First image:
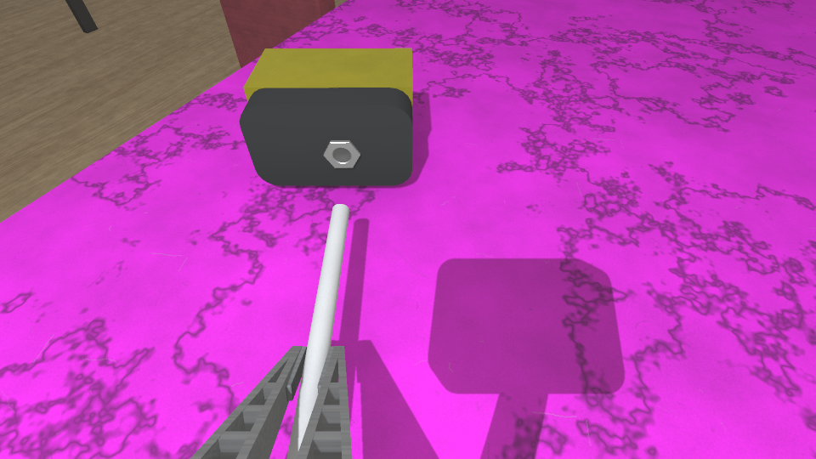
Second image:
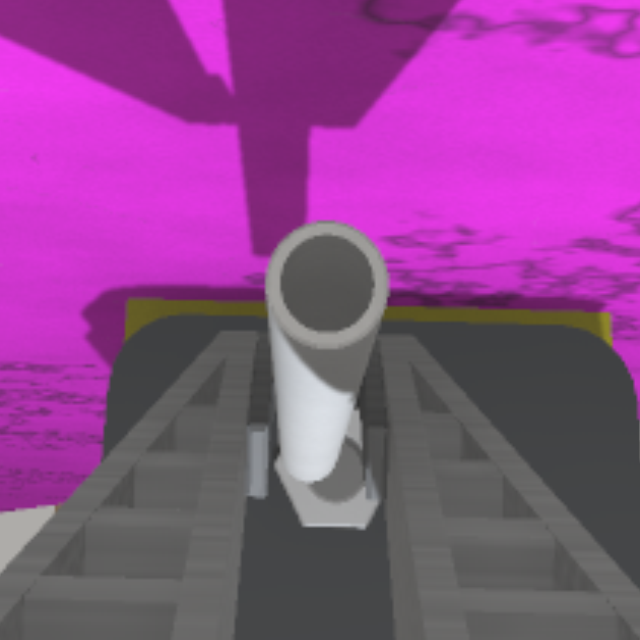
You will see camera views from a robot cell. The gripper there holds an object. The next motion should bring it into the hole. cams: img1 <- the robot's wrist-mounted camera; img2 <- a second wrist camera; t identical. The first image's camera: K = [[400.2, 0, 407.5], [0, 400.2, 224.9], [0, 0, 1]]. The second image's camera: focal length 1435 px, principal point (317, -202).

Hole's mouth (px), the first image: (341, 155)
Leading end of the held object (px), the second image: (309, 449)
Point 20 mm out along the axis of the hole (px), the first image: (337, 179)
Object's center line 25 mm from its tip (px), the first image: (334, 250)
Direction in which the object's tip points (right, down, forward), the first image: [0.00, -0.73, 0.68]
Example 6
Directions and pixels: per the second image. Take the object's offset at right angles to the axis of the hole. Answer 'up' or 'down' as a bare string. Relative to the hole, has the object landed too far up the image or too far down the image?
down
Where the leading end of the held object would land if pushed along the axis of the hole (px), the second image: (307, 472)
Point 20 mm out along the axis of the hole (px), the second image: (338, 456)
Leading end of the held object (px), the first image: (341, 209)
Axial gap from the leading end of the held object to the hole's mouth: 44.0 mm
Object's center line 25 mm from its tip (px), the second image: (311, 431)
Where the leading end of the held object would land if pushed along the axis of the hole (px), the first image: (349, 154)
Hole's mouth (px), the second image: (335, 466)
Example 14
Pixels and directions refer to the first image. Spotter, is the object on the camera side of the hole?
Yes
